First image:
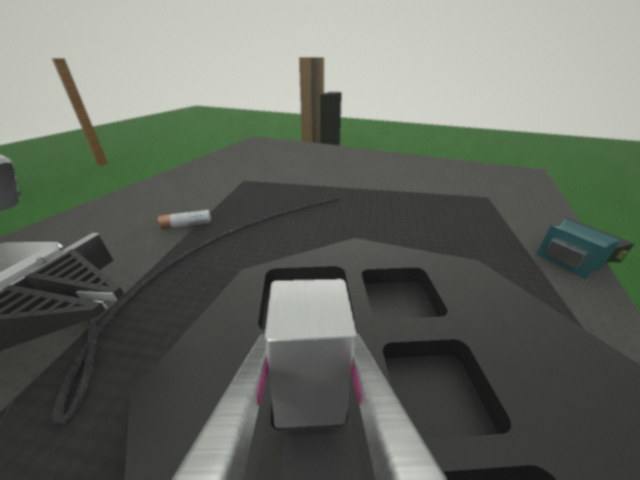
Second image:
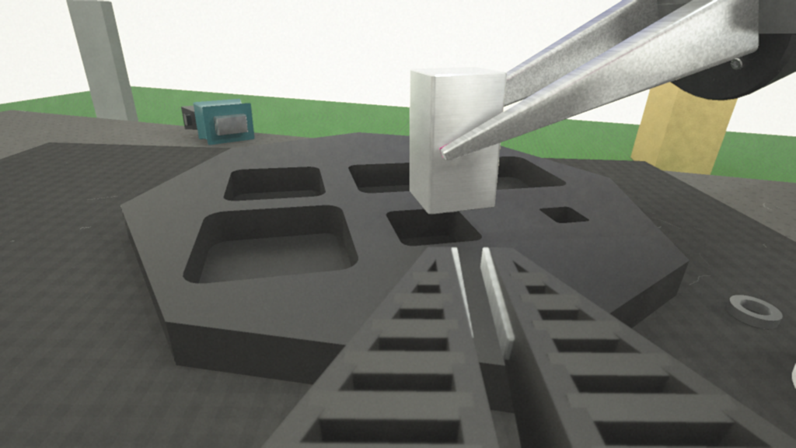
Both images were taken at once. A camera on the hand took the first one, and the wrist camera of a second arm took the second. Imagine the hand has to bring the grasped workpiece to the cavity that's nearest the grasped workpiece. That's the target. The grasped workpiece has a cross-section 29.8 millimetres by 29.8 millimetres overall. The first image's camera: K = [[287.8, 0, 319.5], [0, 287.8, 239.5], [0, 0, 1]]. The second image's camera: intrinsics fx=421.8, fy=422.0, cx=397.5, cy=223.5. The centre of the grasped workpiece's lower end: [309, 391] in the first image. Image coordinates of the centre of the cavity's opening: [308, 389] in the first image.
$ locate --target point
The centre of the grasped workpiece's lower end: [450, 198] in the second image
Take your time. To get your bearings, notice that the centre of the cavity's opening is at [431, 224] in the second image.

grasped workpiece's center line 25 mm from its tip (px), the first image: [309, 356]
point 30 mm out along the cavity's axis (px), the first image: [307, 352]
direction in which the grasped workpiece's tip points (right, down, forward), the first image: [-0.02, 0.86, 0.51]
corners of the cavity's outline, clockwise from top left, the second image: [383, 211], [454, 206], [485, 239], [403, 247]
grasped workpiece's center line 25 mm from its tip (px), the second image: [452, 142]
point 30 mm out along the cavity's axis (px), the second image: [436, 160]
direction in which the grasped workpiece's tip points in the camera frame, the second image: [0.01, 0.91, 0.42]
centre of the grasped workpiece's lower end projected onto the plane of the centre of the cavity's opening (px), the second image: [447, 223]
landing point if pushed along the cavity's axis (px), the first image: [310, 405]

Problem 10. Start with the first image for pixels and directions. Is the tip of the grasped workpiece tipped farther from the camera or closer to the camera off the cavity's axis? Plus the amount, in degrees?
2° closer

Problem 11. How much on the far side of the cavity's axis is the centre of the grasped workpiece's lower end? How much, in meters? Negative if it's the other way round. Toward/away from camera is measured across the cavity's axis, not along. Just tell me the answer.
-0.0078

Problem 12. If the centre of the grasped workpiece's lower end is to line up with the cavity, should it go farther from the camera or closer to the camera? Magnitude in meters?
0.0078 m farther

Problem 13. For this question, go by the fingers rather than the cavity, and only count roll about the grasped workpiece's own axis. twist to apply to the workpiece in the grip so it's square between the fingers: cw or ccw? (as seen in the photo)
cw

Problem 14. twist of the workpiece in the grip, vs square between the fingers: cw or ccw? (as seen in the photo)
ccw

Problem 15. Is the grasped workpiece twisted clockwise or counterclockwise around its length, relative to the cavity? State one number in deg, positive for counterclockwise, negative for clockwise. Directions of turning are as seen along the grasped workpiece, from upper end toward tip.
0

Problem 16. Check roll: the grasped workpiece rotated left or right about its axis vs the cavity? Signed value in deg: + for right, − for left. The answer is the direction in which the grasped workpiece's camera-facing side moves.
0

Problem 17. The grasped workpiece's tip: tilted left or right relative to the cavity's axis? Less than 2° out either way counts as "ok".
ok
